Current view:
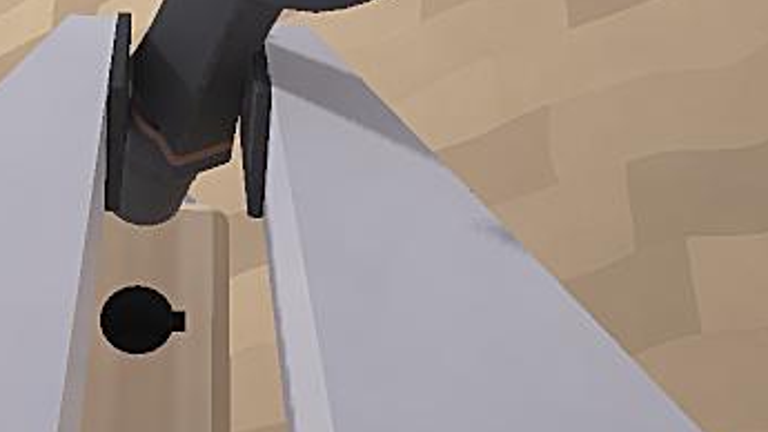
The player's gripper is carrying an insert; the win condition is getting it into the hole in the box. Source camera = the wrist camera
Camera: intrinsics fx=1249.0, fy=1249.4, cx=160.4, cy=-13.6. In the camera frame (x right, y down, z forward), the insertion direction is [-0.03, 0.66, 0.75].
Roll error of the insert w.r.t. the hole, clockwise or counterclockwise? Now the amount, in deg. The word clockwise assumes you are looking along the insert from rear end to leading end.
30° counterclockwise
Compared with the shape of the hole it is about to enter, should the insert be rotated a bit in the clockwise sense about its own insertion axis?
Yes
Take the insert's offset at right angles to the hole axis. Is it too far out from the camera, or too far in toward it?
Too far in toward the camera, 2.4 mm.
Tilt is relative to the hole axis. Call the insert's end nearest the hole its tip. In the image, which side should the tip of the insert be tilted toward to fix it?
Right
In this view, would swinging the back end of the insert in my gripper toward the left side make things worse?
No
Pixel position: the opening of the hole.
(137, 319)
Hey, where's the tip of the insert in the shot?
(140, 189)
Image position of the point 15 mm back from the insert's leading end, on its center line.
(182, 91)
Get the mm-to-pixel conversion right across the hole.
9.2
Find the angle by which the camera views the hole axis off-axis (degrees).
26
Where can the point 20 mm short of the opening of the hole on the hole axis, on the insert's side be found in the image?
(139, 223)
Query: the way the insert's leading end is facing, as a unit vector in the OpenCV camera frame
[-0.23, 0.64, 0.73]
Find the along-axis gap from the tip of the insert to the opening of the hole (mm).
29.9
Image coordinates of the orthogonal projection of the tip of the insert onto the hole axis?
(140, 166)
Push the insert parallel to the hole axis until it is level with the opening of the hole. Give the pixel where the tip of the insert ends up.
(136, 340)
